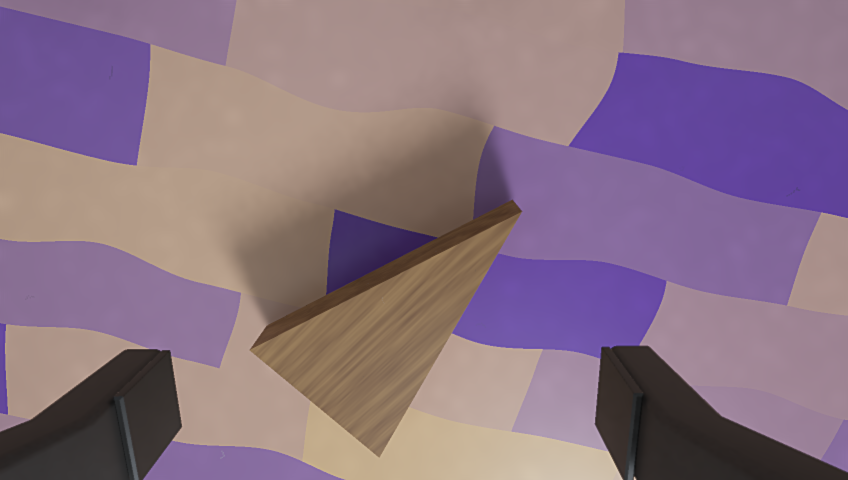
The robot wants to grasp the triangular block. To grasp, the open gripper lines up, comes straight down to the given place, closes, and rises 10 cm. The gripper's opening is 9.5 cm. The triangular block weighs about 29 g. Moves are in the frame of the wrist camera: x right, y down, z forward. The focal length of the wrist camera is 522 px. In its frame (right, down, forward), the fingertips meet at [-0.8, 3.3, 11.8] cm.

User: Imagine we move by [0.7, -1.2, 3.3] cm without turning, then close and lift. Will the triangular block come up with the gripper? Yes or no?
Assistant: No

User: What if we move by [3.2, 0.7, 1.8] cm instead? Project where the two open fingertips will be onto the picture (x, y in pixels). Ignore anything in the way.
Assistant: [333, 395] and [699, 392]

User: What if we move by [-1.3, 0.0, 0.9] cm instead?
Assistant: [142, 378] and [532, 375]

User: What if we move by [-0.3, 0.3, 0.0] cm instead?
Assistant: [163, 401] and [583, 399]

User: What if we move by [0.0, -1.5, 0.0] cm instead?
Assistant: [177, 324] and [597, 320]

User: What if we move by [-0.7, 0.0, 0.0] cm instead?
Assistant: [146, 388] and [566, 385]

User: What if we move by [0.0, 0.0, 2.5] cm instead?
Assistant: [220, 362] and [566, 359]
